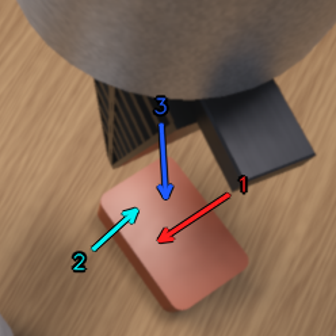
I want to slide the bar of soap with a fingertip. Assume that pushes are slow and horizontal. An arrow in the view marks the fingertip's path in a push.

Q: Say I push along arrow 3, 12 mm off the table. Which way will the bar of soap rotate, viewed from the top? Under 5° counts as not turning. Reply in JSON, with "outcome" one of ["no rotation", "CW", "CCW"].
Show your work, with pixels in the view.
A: The push goes from (161, 124) to (165, 197).
In the view, it goes mostly down.
The center of mass is at (168, 235).
The push's line passes through the center of mass.
Pushing down, through the center of mass, slides it with almost no turn.
Answer: {"outcome": "no rotation"}
